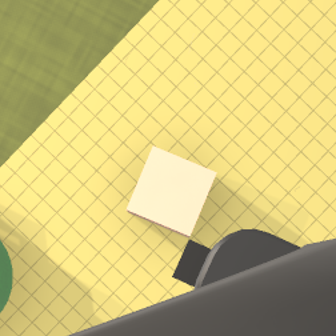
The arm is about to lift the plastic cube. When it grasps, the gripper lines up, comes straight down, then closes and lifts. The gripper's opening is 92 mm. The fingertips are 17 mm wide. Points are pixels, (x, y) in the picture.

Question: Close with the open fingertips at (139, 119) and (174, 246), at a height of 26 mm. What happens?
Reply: It's held firmly, and lifts cleanly.
